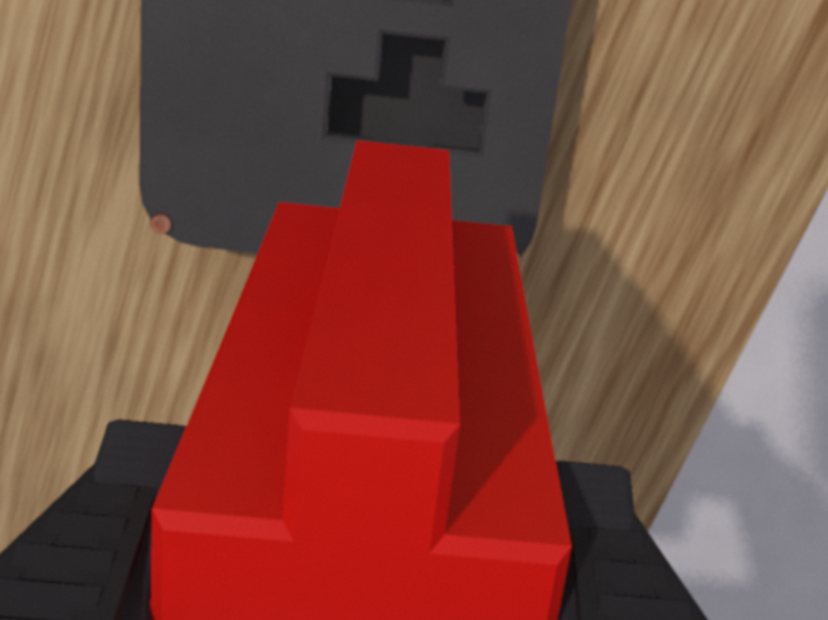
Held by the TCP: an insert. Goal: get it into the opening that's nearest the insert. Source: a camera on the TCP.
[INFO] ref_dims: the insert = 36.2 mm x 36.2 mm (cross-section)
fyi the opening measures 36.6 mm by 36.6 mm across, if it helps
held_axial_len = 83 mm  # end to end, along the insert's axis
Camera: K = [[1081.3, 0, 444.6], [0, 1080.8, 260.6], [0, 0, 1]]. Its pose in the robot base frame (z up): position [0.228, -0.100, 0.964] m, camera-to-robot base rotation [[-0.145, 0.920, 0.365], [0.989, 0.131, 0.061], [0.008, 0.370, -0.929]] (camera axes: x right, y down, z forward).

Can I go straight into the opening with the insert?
Yes. It's lined up and straight, so guide it straight in.
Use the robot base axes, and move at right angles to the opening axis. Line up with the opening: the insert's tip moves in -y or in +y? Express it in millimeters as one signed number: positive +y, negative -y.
0
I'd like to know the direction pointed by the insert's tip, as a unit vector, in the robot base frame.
[-0.01, 0.00, -1.00]
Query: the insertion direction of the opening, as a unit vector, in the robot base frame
[0.00, 0.00, -1.00]
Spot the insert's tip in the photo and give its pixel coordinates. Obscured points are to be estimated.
(391, 253)
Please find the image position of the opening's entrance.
(405, 115)
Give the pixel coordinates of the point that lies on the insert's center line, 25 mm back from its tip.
(385, 320)
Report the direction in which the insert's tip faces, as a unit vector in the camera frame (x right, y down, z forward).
[-0.01, -0.38, 0.93]
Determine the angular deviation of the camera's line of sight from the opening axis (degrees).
14
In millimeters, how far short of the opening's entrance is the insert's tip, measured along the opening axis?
Unclear from nearly end-on: probably 81 to 108 mm. A side view would settle it.
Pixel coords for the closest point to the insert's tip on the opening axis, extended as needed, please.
(391, 252)
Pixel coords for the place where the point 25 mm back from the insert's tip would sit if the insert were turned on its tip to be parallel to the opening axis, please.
(385, 319)
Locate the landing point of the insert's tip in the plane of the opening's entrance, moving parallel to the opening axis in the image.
(406, 115)
